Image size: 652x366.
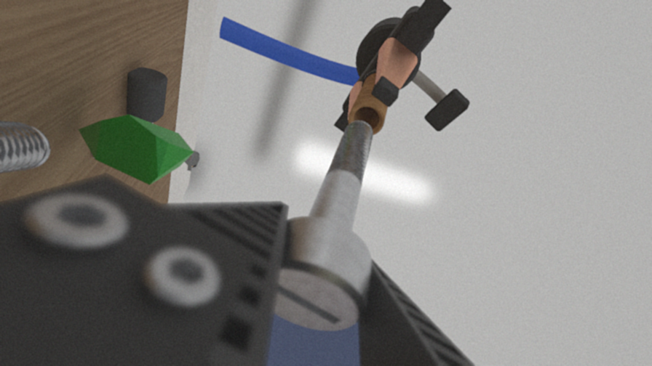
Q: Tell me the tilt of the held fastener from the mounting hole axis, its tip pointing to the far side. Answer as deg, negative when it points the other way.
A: 4

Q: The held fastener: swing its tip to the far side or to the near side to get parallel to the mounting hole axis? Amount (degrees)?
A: 4° to the near side

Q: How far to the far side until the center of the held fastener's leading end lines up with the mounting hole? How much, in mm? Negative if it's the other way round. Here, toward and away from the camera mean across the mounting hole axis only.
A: 3.5

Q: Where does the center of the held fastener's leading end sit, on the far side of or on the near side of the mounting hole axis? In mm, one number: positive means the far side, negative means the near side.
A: -3.5
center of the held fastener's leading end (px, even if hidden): (358, 133)
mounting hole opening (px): (366, 120)
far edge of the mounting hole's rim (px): (362, 131)
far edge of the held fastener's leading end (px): (355, 144)
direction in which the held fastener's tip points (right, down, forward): [0.24, -0.59, 0.77]
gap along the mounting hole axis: 24.6 mm
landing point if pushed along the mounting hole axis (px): (365, 114)
